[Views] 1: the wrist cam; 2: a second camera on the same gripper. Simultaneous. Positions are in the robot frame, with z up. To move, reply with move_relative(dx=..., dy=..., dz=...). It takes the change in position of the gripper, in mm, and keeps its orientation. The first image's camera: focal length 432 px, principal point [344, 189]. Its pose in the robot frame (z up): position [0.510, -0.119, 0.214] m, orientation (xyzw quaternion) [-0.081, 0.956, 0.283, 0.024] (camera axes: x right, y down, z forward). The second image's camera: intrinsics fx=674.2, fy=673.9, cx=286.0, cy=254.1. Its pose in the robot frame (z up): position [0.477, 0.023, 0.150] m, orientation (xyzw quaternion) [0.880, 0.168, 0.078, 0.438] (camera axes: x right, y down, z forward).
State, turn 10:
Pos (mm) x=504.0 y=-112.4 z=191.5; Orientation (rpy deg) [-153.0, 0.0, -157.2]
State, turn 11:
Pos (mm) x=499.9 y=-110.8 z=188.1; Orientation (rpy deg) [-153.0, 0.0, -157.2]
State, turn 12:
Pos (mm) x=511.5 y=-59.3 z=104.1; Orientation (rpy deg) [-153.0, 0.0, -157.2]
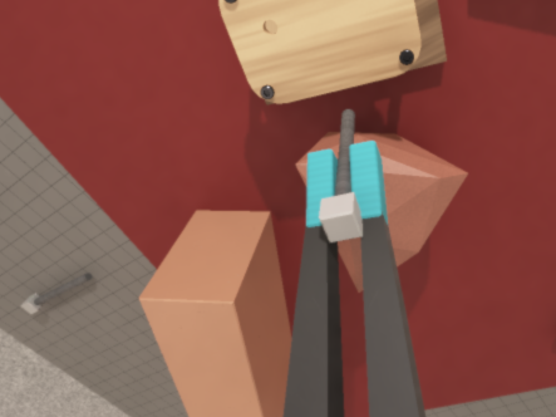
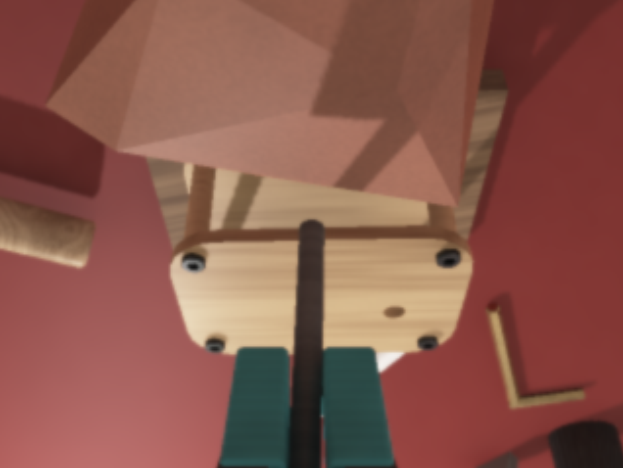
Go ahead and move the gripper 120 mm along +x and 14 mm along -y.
move_relative(dx=120.0, dy=-14.0, dz=0.0)

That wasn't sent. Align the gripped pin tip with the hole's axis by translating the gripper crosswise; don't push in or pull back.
move_relative(dx=29.4, dy=-23.7, dz=0.0)
